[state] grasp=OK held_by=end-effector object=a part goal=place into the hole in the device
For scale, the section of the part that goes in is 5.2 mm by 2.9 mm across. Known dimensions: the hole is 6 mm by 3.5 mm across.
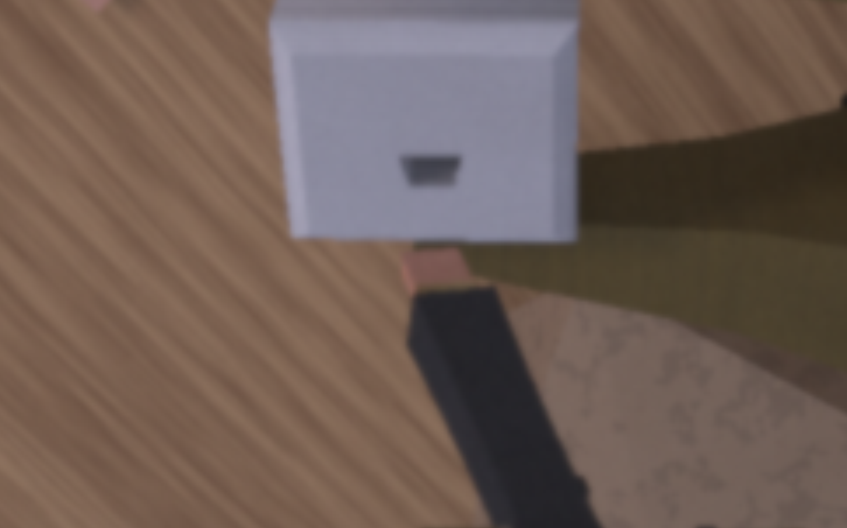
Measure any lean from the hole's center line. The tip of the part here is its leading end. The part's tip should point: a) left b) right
b
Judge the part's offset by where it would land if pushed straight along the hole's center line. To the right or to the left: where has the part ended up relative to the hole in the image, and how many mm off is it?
To the right, 0.7 mm
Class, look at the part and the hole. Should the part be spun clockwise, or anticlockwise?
anticlockwise
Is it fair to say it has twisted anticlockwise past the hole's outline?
No
